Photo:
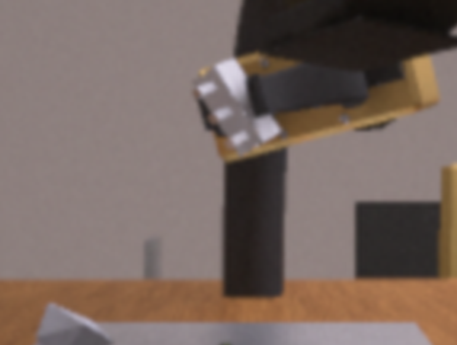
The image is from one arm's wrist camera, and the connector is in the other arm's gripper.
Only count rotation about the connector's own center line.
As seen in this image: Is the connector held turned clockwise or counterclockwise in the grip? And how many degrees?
Counterclockwise, 17°

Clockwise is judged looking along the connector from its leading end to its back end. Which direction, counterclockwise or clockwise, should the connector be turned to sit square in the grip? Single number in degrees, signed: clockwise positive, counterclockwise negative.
17

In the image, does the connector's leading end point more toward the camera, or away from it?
Toward

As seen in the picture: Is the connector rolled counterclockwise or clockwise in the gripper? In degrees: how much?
Counterclockwise, 17°

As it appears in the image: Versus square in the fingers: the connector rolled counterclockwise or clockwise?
Counterclockwise
